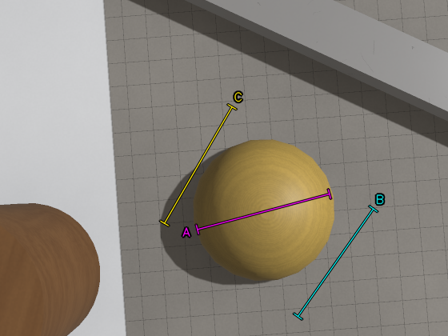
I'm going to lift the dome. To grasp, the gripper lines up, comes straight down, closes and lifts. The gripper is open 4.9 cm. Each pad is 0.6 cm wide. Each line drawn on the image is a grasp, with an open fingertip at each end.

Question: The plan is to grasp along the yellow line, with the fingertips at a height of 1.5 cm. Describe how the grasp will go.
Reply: The fingers miss it, and close on air.
